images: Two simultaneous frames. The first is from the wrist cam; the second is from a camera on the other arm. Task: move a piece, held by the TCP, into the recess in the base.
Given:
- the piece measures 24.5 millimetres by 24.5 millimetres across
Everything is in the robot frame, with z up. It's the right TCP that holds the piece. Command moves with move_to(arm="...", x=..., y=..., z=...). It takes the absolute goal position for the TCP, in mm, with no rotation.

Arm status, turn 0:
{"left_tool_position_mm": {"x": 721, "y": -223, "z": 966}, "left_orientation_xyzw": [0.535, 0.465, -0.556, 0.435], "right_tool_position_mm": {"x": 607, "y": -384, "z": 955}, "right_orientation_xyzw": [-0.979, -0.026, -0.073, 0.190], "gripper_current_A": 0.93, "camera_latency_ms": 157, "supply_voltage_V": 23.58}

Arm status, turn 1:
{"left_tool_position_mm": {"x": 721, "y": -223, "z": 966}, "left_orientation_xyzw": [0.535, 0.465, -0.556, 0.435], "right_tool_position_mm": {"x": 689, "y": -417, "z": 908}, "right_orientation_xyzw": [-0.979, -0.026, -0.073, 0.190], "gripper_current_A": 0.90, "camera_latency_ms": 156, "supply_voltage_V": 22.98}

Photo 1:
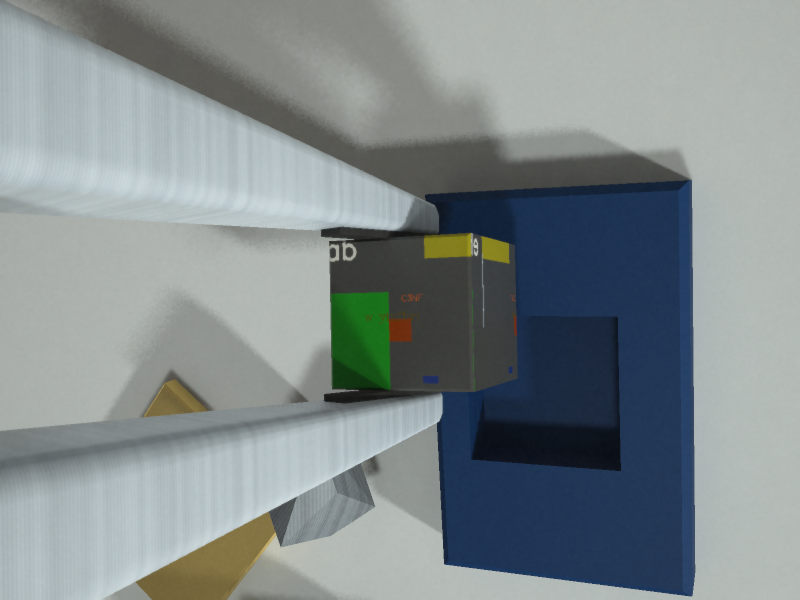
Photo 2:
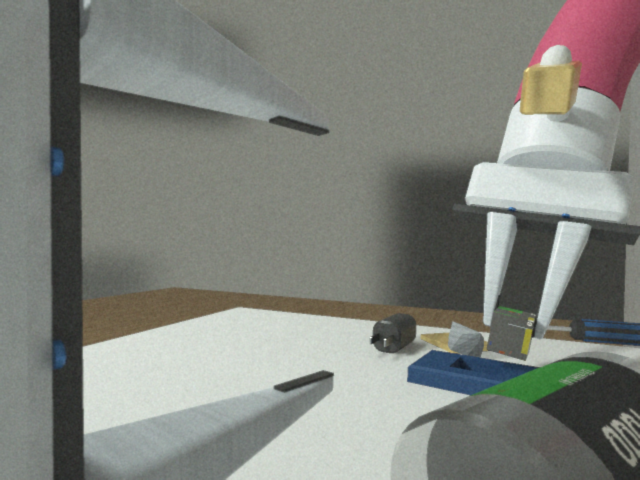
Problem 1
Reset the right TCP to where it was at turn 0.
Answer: move_to(arm="right", x=607, y=-384, z=955)
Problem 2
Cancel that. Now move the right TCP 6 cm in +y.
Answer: move_to(arm="right", x=689, y=-357, z=908)
